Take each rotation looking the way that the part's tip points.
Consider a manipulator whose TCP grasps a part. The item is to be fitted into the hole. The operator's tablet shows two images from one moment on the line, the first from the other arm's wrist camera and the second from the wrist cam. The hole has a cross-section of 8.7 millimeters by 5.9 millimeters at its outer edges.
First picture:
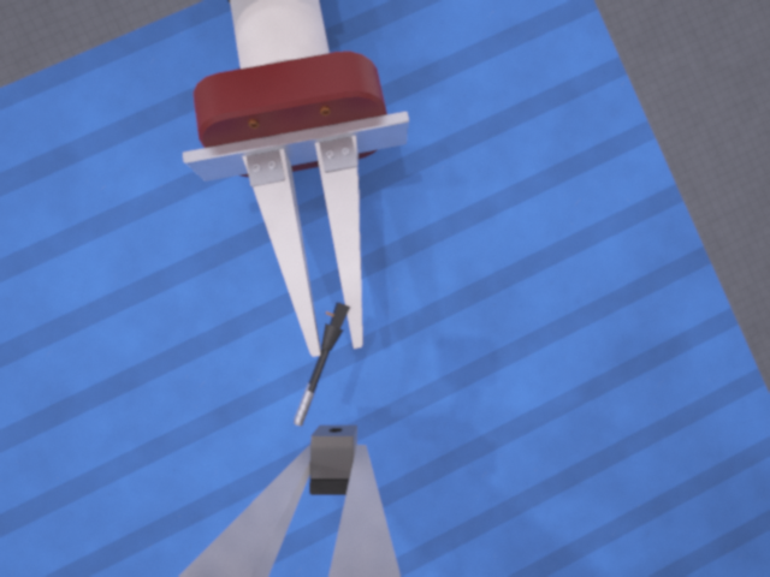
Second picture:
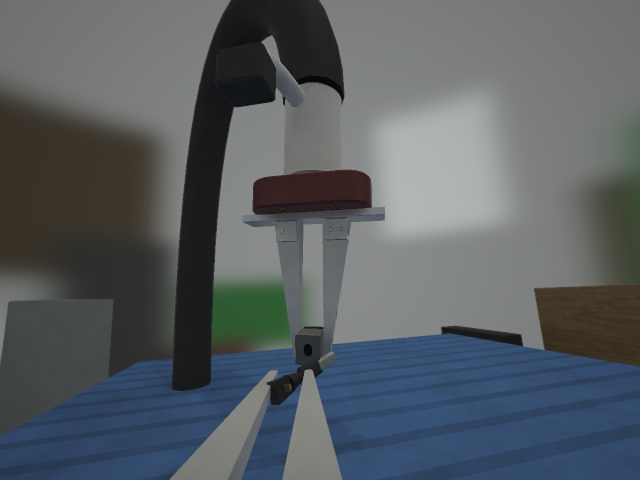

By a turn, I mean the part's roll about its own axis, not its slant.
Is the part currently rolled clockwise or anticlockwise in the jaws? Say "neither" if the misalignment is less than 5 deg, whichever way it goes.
anticlockwise

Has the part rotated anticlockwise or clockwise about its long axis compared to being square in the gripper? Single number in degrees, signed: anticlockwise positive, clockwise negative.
16.3
